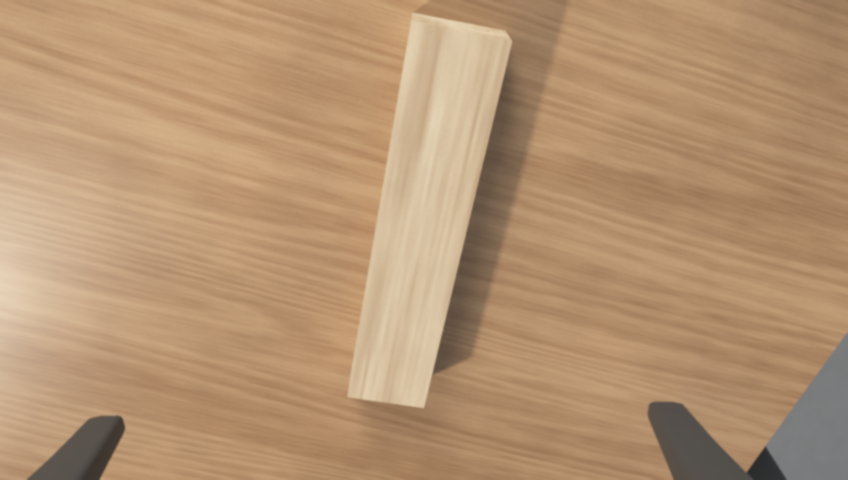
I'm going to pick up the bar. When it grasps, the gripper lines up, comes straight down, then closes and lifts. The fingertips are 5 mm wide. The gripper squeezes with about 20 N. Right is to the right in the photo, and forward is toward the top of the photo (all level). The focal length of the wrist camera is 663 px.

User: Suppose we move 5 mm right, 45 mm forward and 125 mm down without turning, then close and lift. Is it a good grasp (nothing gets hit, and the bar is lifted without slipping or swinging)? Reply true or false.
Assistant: true
